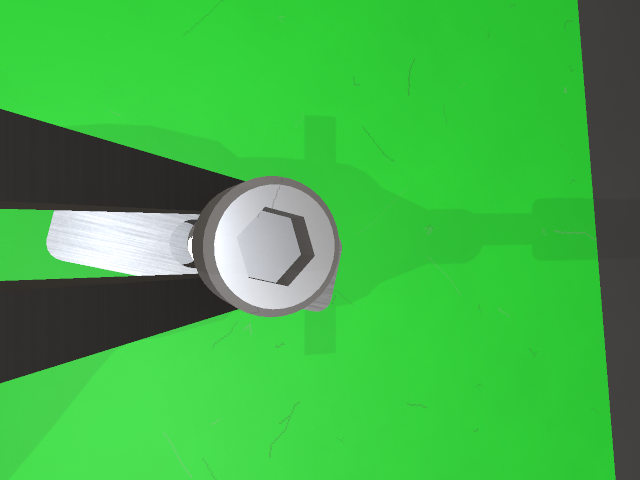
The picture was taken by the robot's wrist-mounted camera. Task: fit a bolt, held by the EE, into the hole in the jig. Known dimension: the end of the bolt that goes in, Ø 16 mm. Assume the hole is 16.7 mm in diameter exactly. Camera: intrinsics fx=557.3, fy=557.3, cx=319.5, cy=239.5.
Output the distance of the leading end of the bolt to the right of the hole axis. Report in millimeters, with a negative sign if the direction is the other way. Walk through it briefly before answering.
Leading end at (216, 242), hole at (194, 243)
Gap along the axis ≈ 41.1 mm
Pushed straight in, it lands at (192, 241)
Its miss has a component of 1.7 px to the left
Scale that way ≈ 2.96 px/mm
Offset = 1.7 / 2.96 = 0.6 mm
Answer: -0.6

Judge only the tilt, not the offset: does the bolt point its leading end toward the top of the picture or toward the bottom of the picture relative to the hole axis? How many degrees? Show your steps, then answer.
Leading end at (216, 242)
50 mm back along its center line: (262, 245)
If it were straight, that would be at (266, 243)
The difference has a component of 2.3 px toward the bottom of the picture
At about 5.28 px/mm, that's 2.3 / 5.28 = 0.4 mm
Its rear end leans asin(0.4 / 50) = 0° that way
Answer: 0°
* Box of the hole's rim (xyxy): [169, 219, 218, 267]
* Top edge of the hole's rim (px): (194, 219)
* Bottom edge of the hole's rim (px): (194, 267)
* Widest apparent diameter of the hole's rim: 49 px
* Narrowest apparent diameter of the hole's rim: 48 px
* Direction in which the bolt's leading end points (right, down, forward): [-0.35, -0.01, 0.94]
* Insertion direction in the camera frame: [-0.37, 0.00, 0.93]
